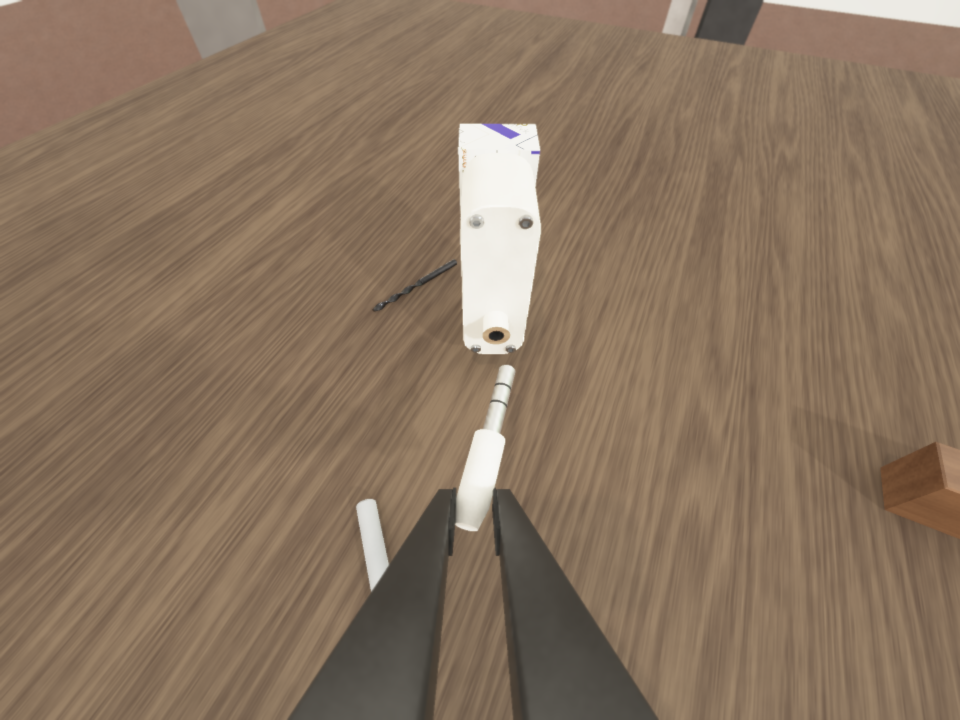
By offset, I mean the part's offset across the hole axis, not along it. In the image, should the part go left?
Yes
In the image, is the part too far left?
No
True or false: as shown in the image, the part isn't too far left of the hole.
True
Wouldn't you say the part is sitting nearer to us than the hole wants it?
No
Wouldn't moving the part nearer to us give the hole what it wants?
Yes
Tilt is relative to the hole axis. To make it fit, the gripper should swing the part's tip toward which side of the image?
Left
